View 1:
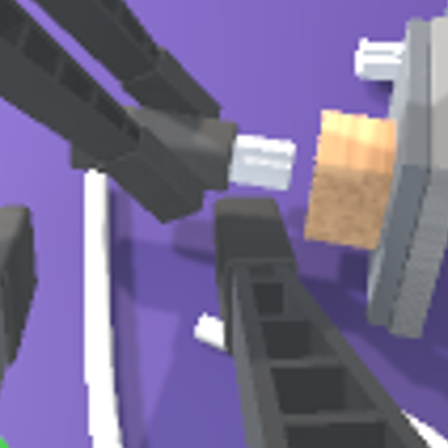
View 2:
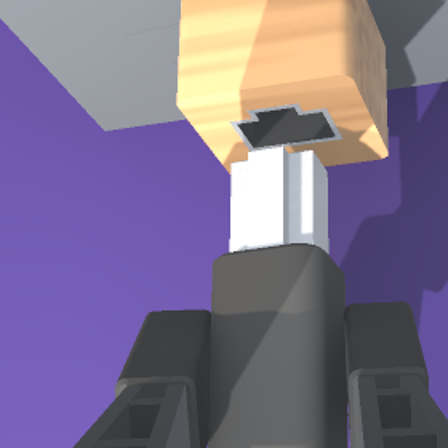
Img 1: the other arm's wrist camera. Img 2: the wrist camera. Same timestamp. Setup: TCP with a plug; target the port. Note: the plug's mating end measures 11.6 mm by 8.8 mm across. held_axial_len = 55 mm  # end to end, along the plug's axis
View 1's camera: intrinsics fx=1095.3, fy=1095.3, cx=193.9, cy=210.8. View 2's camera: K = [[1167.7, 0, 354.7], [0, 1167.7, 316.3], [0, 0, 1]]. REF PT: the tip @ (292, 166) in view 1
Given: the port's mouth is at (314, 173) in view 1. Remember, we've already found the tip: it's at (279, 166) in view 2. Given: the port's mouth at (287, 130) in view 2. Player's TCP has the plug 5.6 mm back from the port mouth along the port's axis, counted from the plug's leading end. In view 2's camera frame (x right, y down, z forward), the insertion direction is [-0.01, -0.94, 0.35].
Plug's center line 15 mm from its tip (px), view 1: (232, 157)
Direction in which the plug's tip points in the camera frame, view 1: [0.98, 0.16, -0.08]
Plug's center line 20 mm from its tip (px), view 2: (279, 302)
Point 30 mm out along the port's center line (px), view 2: (285, 333)
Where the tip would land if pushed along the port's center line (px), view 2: (280, 129)
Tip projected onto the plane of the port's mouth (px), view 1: (314, 170)
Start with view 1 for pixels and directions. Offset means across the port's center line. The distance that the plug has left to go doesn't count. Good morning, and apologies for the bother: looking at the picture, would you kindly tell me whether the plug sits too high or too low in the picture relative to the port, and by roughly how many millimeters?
Too high, by 0.9 mm
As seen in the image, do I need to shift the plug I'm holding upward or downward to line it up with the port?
downward
